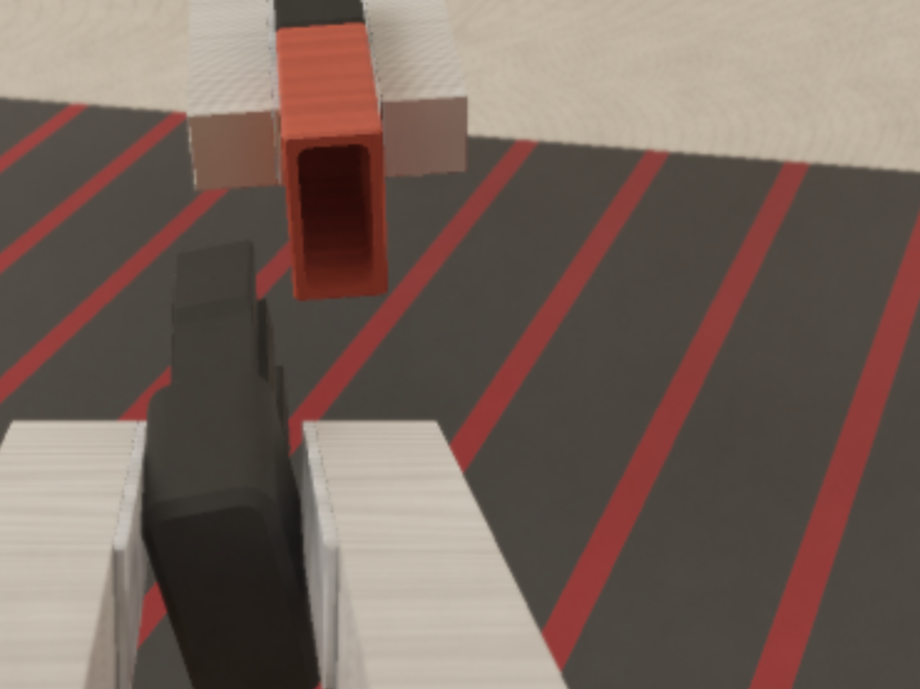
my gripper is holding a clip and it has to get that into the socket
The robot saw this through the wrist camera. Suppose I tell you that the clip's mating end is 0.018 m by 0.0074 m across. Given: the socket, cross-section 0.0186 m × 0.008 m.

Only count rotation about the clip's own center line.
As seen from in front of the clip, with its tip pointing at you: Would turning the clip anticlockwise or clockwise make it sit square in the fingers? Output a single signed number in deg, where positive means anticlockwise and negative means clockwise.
12.9
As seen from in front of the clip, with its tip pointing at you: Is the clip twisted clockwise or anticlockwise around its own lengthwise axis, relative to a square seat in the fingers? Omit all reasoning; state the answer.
clockwise
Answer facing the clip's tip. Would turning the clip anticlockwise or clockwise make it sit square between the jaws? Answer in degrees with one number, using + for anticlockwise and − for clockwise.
12.9
